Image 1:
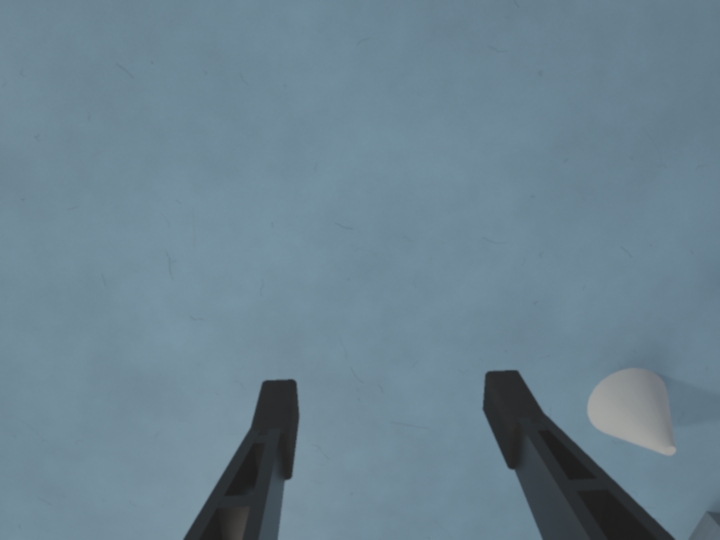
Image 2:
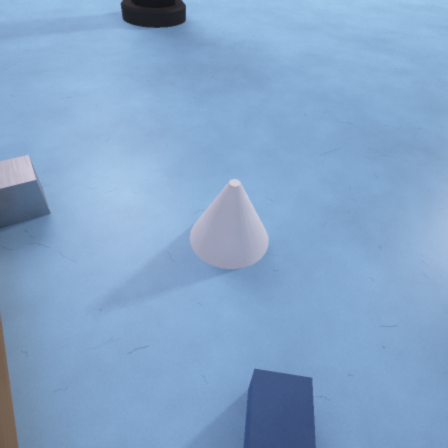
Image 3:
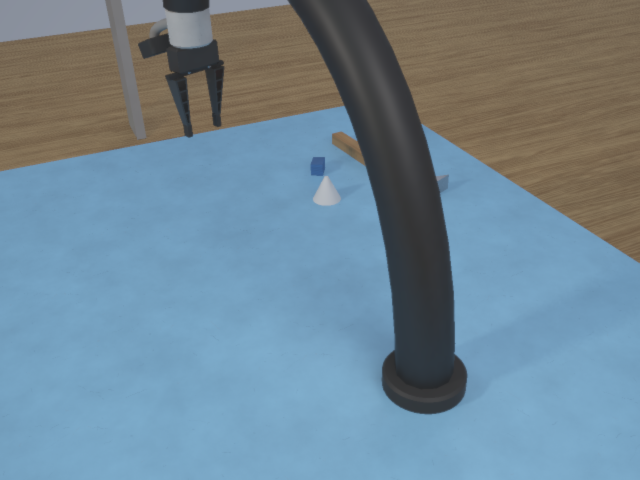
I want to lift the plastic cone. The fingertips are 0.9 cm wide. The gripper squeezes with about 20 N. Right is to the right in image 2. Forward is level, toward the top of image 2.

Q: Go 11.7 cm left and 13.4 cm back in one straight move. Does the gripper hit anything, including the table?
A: No.
